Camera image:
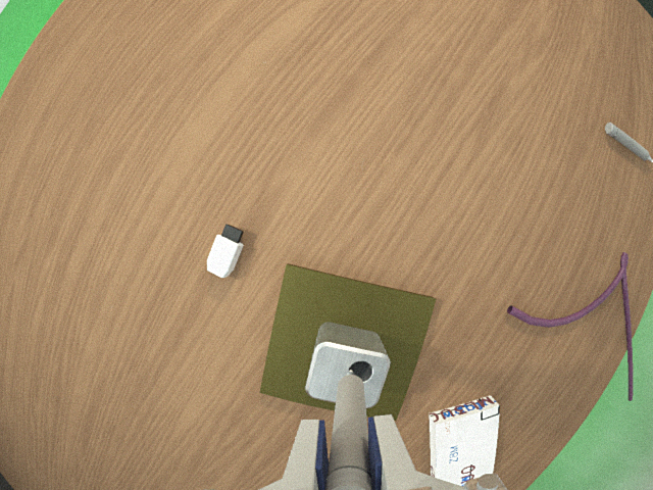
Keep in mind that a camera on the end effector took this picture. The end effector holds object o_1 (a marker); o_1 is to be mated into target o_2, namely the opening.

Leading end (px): (350, 371)
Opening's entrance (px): (360, 372)
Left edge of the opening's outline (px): (348, 374)
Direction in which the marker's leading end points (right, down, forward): [0.08, 0.02, 1.00]
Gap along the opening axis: 1.1 mm
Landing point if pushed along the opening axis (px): (350, 370)
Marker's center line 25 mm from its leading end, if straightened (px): (353, 393)
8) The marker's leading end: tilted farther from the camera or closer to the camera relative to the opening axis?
Farther
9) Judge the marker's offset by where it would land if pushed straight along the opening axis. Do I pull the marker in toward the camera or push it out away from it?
Push it out away from the camera, 2.1 mm.
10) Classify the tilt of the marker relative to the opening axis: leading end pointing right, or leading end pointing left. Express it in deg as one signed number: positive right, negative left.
2
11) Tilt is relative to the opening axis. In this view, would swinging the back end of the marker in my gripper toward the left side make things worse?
Yes
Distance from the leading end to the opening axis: 5.4 mm
